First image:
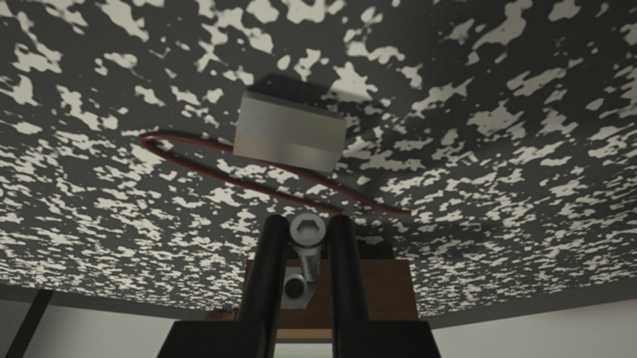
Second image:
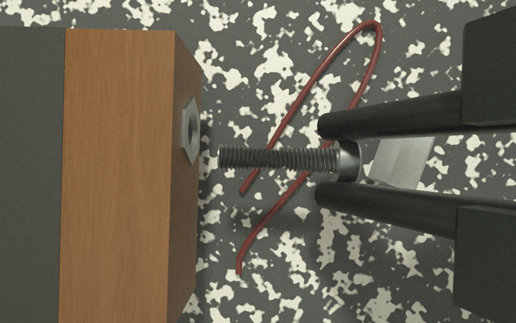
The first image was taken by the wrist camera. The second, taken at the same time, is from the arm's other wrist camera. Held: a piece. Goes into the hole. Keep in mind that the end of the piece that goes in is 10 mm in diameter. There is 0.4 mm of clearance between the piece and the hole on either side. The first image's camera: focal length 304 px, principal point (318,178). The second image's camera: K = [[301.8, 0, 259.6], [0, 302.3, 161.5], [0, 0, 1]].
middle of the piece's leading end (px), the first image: (310,272)
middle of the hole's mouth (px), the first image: (294,287)
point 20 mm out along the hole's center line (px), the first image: (291,275)
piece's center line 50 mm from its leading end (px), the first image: (308,231)
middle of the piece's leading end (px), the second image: (219,157)
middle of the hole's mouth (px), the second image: (193,131)
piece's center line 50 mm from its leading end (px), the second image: (351,161)
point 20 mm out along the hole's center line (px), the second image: (248,133)
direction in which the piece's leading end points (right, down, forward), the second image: [-1.00, -0.03, 0.03]
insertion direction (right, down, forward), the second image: [-1.00, -0.03, 0.03]
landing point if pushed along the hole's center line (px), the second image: (195,156)
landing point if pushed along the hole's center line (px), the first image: (311,277)
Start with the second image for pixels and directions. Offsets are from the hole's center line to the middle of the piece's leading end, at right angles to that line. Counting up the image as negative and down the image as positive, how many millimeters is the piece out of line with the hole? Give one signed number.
+9.2 mm
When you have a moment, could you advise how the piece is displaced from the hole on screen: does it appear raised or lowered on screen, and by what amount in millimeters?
Lowered, 9.2 mm
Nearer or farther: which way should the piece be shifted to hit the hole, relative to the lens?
Nearer
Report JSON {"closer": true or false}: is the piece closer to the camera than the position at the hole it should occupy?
{"closer": false}
